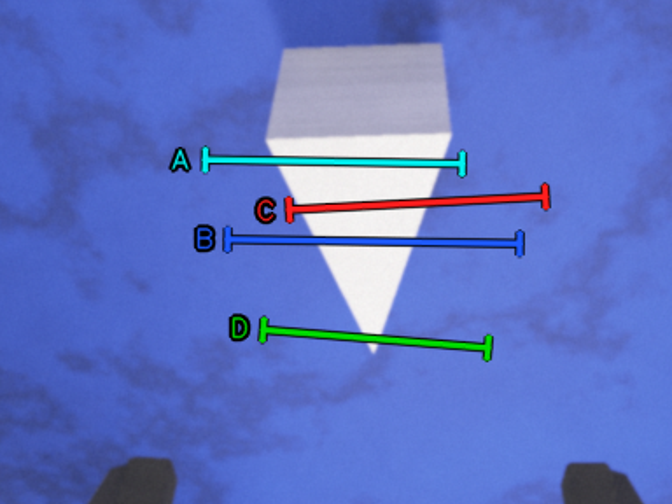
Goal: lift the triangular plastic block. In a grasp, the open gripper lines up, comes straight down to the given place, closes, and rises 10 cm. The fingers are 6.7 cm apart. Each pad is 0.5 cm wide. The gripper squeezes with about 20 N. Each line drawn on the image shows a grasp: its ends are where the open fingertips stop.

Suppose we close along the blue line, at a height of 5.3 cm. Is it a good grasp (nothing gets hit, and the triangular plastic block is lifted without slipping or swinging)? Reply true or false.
false
